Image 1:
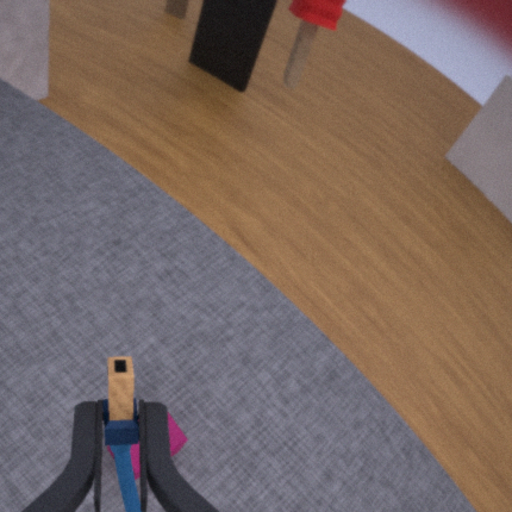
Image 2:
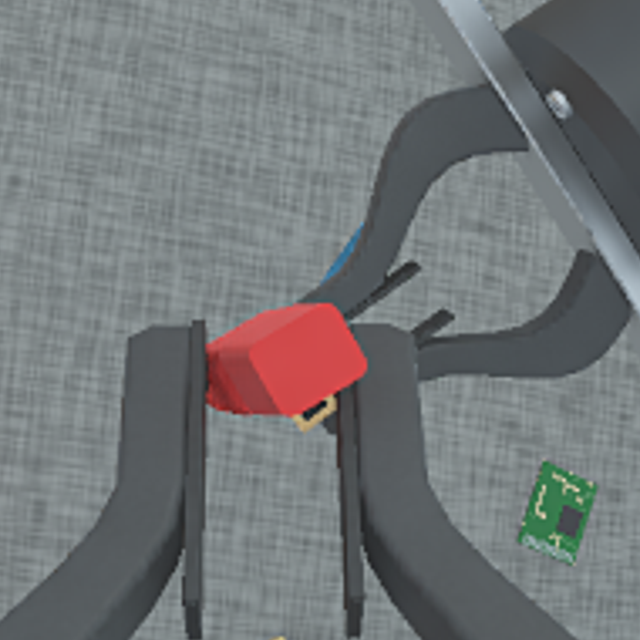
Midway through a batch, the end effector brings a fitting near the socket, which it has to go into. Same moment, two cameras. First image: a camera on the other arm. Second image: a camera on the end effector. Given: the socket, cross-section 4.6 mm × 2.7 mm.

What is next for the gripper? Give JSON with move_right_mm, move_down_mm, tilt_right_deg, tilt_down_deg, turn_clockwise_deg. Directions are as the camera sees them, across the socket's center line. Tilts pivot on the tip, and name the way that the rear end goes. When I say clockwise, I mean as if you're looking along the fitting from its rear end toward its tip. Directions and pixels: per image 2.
{"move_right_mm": 17.4, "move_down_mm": 22.8, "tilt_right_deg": -7, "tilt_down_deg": 13, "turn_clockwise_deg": -10}
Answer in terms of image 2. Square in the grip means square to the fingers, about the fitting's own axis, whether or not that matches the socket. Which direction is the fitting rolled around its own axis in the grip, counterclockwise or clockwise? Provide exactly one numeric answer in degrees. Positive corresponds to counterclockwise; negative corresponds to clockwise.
30
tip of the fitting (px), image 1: [288, 85]
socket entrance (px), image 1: [120, 365]
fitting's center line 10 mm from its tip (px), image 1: [305, 36]
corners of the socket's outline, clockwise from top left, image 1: [114, 359], [125, 359], [126, 372], [115, 372]
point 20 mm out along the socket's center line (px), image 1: [120, 293]
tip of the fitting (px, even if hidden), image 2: [224, 361]
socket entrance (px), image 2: [312, 406]
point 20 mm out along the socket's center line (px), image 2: [328, 441]
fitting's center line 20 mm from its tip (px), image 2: [261, 360]
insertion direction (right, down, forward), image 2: [-0.10, -0.27, 0.96]
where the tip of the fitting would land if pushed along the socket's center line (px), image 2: [202, 269]
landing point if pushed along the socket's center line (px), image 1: [238, 364]
